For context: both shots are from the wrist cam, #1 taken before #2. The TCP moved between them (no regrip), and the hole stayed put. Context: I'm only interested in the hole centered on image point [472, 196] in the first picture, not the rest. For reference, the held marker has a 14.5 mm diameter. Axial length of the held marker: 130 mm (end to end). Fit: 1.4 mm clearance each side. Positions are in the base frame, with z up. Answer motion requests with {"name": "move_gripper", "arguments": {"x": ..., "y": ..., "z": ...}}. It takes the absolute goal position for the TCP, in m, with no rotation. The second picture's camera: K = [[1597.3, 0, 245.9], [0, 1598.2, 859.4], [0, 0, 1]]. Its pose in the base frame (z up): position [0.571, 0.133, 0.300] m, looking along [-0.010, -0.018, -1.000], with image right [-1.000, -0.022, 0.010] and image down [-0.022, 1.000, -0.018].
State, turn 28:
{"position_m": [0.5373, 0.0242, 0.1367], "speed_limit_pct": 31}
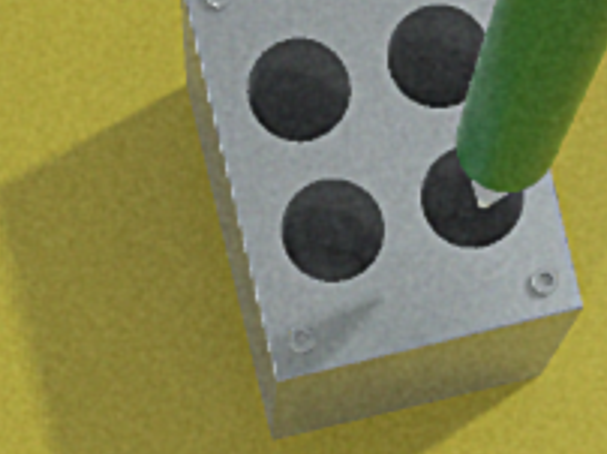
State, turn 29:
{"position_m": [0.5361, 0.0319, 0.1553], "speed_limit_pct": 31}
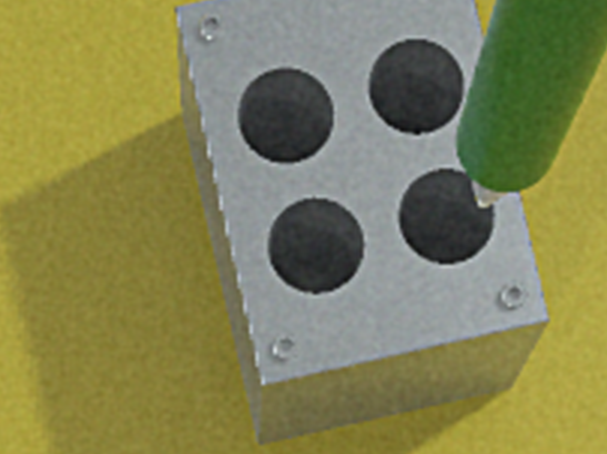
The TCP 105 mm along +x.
{"name": "move_gripper", "arguments": {"x": 0.6411, "y": 0.0319, "z": 0.1553}}
